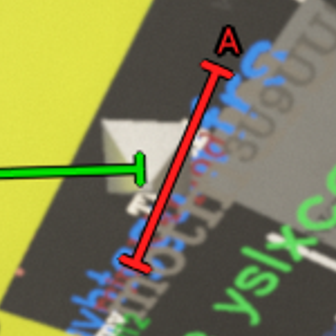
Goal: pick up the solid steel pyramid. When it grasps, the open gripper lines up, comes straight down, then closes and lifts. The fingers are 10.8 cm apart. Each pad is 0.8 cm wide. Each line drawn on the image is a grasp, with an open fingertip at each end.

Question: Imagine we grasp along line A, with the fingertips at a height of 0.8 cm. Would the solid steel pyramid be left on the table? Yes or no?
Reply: Yes
